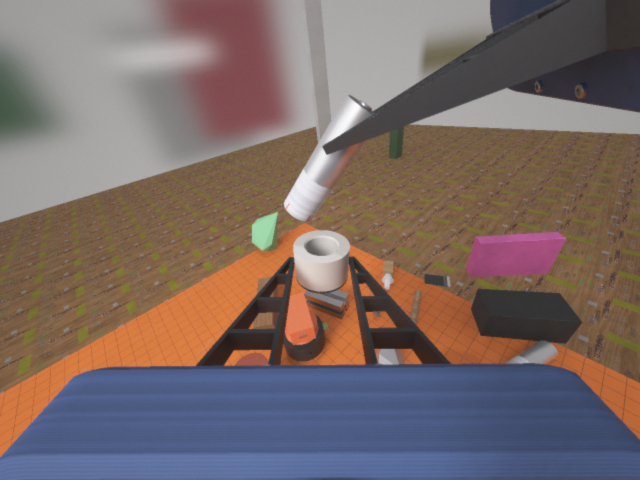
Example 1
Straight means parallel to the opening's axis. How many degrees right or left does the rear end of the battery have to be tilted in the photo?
31° left.

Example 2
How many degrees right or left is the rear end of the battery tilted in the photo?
31° right.

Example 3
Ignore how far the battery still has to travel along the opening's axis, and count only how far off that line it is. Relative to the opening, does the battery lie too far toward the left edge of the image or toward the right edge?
It lies too far toward the left edge.

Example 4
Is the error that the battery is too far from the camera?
Yes

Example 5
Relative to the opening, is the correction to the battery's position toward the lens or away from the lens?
Toward the lens

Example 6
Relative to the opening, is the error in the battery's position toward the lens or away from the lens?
Away from the lens

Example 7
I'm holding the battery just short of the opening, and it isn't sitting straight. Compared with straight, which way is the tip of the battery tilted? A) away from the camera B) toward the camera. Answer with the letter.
A

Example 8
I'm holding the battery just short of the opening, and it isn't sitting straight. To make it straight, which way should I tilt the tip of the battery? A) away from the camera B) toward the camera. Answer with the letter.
B

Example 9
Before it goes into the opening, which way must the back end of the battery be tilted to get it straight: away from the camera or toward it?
The back end must be tilted 7° away from the camera.
